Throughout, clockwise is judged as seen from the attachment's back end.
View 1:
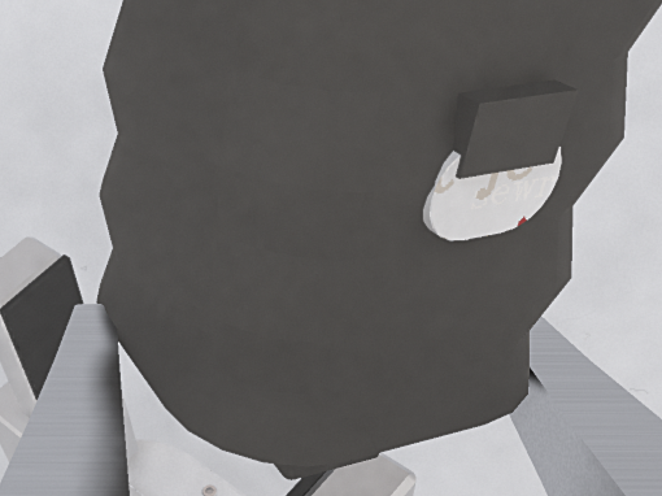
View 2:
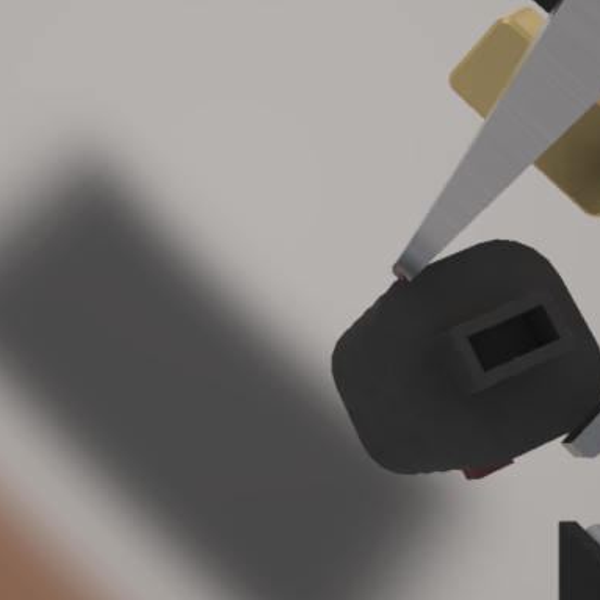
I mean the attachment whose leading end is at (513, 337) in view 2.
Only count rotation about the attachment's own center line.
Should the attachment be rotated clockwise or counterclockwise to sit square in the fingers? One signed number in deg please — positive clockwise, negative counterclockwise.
19.9
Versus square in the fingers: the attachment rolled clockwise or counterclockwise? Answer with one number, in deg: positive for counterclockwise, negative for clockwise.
19.9
